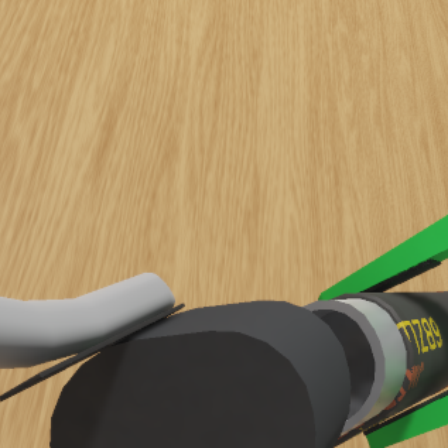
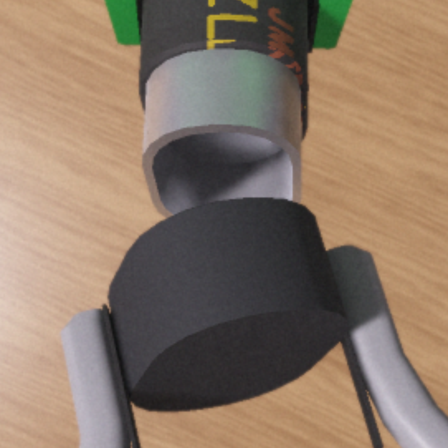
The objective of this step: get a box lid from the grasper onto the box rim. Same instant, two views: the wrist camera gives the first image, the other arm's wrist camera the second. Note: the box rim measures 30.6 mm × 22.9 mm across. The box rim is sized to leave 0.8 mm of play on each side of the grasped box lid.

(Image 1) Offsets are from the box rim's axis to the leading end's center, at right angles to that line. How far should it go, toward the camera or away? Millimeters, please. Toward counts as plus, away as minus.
+6 mm
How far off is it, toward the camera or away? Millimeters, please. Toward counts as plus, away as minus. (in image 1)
-6 mm
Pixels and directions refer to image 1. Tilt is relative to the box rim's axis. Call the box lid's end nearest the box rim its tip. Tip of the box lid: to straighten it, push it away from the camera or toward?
Toward
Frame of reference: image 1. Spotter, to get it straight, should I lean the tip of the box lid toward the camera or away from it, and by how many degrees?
Toward the camera, 2.2°
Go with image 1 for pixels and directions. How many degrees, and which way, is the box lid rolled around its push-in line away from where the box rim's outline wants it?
23.9° clockwise.
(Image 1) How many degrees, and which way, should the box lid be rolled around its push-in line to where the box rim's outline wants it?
23.9° counterclockwise.
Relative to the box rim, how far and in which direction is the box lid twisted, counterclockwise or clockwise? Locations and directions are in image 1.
It's twisted 23.9° clockwise.
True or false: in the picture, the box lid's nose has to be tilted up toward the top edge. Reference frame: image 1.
False
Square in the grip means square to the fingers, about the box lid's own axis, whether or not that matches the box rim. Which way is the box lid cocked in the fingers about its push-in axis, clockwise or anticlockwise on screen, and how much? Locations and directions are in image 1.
clockwise, 23.9°
